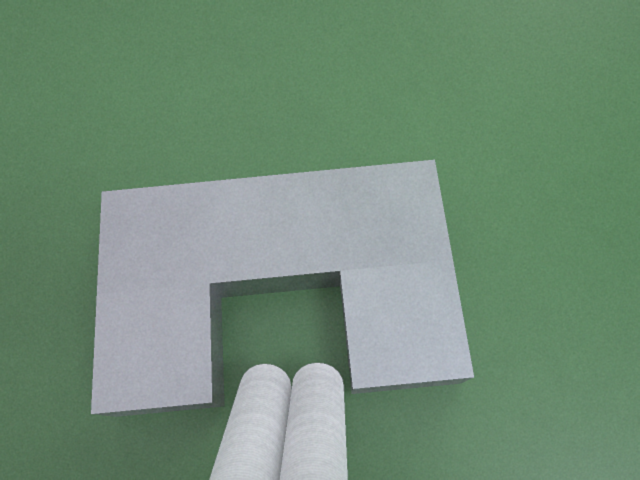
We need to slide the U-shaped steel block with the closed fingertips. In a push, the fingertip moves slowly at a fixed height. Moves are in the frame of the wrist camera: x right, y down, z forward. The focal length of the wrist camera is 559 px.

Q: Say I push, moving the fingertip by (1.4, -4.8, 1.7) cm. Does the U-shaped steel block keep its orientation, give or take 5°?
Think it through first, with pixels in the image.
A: The push goes from (292, 411) to (354, 196).
In the image, it goes mostly up.
The center of mass is at (277, 274).
The push's line passes right of the center of mass.
Pushing up, right of the center of mass, turns it counterclockwise.
Answer: No.
